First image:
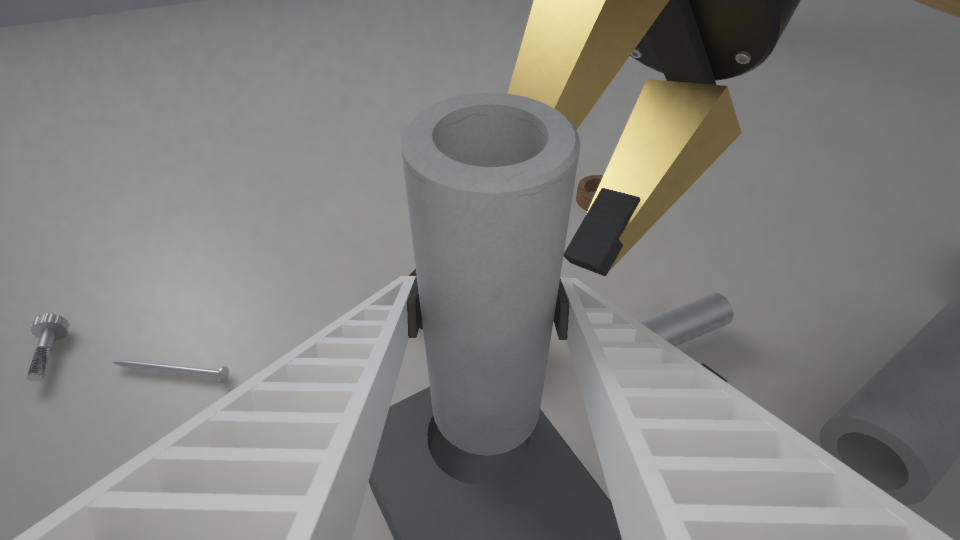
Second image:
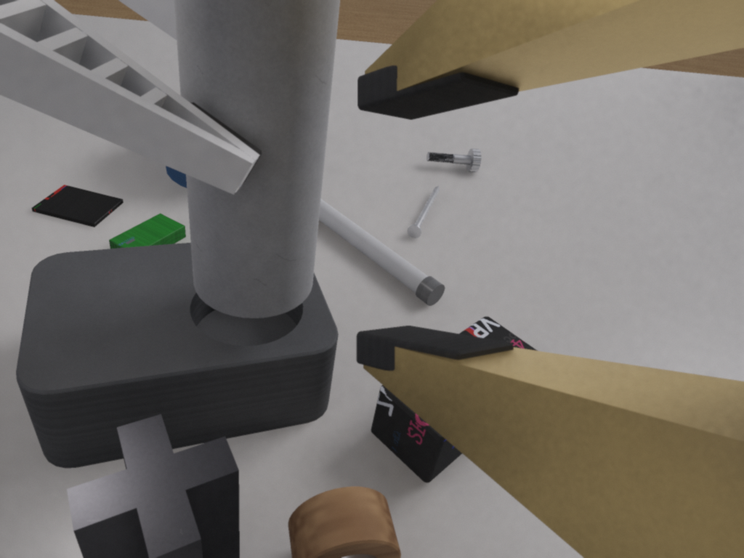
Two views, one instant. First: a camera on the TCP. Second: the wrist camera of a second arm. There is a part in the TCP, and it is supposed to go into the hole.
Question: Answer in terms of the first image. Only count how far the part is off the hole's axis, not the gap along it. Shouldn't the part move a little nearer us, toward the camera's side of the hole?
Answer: Yes
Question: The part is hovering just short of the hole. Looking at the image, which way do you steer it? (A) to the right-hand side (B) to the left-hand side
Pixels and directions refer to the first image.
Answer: B
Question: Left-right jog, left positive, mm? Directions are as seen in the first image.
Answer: 2 mm
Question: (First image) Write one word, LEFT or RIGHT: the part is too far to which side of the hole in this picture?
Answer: RIGHT
